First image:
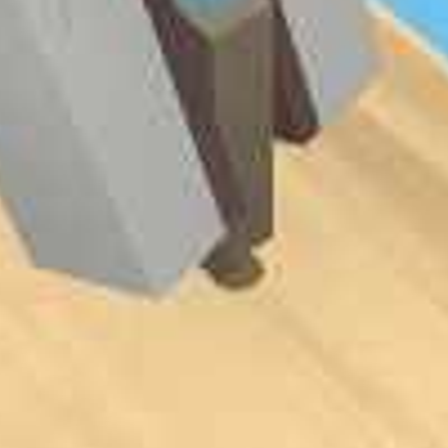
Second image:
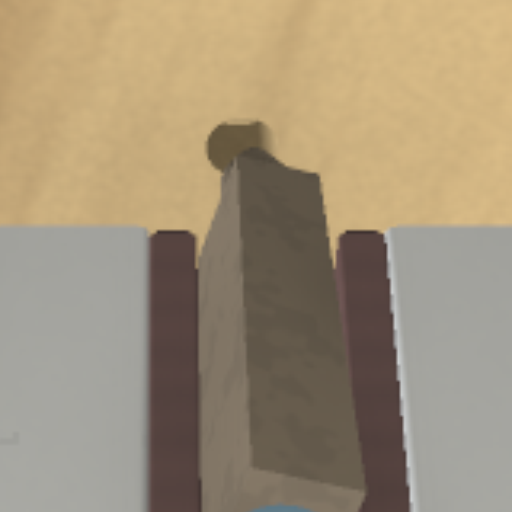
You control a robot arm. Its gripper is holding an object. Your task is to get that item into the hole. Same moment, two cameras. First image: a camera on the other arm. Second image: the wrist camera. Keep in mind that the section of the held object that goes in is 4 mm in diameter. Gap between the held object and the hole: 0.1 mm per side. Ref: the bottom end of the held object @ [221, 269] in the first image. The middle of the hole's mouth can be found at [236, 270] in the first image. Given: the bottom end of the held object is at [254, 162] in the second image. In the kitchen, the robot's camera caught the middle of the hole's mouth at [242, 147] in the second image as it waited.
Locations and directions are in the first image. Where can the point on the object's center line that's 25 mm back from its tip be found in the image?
[207, 33]
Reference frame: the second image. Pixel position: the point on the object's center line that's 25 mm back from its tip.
[275, 477]
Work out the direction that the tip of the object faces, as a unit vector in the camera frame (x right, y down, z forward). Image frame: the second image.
[0.00, -0.49, 0.87]
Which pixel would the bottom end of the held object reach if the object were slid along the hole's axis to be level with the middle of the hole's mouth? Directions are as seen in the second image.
[253, 160]
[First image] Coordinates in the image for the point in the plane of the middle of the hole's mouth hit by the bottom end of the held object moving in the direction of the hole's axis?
[221, 270]
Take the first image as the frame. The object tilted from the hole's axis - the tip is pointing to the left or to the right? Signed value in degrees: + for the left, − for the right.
0
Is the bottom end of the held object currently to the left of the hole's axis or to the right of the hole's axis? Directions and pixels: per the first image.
Left
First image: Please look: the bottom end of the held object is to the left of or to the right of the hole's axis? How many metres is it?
Left, 0.0012 m
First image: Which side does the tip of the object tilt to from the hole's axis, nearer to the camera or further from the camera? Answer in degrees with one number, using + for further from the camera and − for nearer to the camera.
0
